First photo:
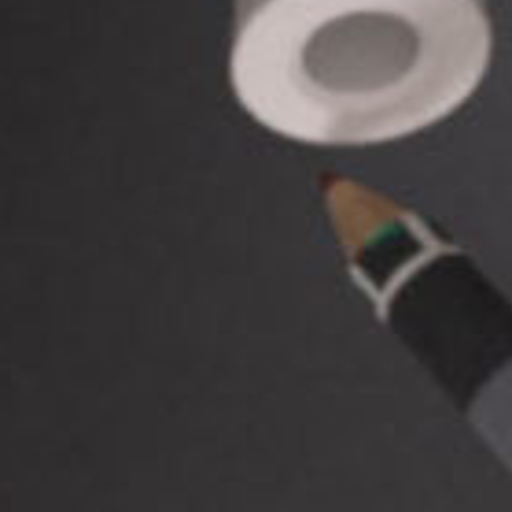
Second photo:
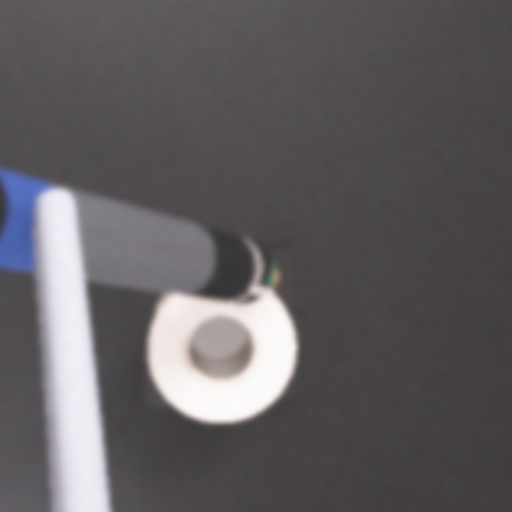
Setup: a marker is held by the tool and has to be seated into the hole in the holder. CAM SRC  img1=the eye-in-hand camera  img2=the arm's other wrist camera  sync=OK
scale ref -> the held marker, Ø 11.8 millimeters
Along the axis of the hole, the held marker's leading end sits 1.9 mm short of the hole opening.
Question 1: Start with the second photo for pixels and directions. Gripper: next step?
Tilt the marker's tail end 28 degrees to the right and 10 degrees toward the bottom of the picture, pivoting on its leading end. Move the marker 0.0103 m to the left and 0.0141 m toward the bottom of the picture. Then push it straight in.
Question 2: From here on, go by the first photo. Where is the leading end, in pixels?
[322, 173]
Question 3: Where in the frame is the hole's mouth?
[361, 62]
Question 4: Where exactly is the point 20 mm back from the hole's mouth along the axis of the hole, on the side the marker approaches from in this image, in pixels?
[366, 196]
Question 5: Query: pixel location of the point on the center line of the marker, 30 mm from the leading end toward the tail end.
[464, 333]
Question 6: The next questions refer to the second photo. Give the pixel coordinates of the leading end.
[278, 279]
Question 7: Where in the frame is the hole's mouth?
[221, 349]
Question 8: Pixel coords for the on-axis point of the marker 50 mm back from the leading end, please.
[146, 250]
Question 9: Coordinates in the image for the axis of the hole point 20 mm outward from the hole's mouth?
[224, 368]
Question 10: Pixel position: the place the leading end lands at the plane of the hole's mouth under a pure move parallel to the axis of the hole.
[277, 278]
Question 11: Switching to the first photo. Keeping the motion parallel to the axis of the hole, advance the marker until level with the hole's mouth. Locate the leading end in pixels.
[322, 161]
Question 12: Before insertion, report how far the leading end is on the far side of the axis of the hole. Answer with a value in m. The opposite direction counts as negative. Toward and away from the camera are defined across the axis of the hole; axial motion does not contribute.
+0.0168
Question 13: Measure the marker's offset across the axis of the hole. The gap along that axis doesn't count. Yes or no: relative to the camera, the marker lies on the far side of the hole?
Yes
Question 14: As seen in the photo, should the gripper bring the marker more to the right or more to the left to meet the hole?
It should bring it more to the right.
